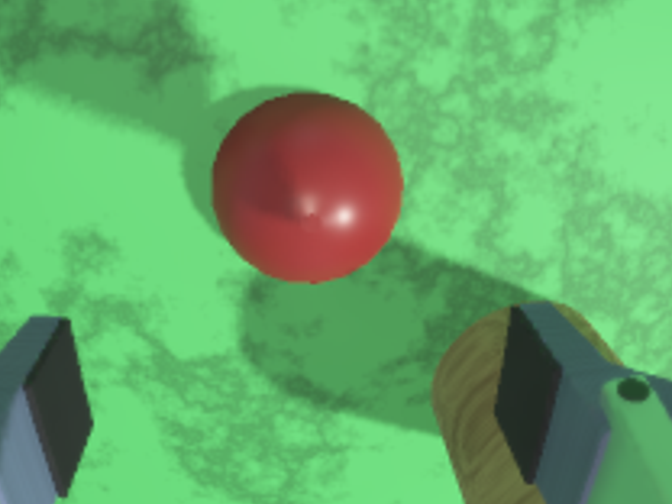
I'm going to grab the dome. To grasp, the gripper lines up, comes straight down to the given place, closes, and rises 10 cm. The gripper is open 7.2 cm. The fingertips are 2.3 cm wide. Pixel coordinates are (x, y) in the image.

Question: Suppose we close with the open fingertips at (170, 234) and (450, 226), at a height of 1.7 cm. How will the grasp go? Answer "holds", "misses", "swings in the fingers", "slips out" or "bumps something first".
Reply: slips out
